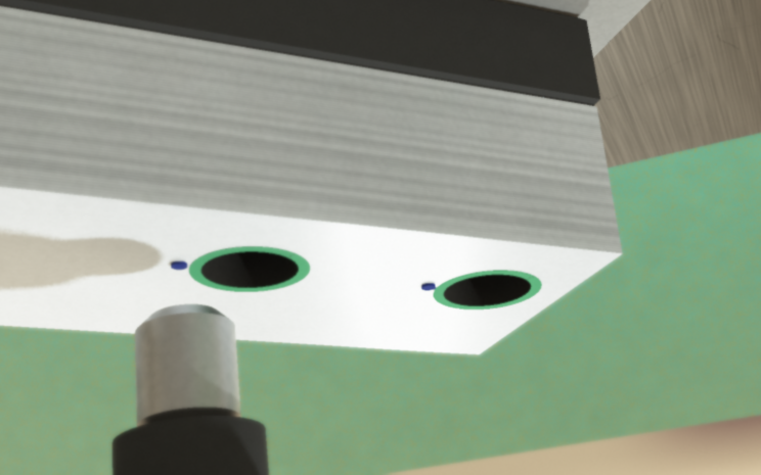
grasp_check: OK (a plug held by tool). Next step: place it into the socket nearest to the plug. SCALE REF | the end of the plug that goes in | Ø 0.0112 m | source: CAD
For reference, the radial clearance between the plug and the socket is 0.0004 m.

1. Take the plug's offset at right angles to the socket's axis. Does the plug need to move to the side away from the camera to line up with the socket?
Yes
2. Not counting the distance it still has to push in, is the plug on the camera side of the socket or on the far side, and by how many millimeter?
On the camera side, 5.5 mm.
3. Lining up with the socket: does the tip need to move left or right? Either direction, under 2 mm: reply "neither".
right
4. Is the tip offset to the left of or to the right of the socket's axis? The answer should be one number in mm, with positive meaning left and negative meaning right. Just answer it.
+7.6
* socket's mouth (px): (250, 270)
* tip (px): (184, 316)
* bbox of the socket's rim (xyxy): [201, 251, 298, 287]
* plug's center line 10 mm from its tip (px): (188, 401)
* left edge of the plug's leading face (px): (149, 318)
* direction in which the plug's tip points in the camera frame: [-0.14, -0.88, 0.45]
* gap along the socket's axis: 8.0 mm
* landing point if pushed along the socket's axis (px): (186, 252)
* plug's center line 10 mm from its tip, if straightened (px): (182, 401)
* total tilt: 3.6°
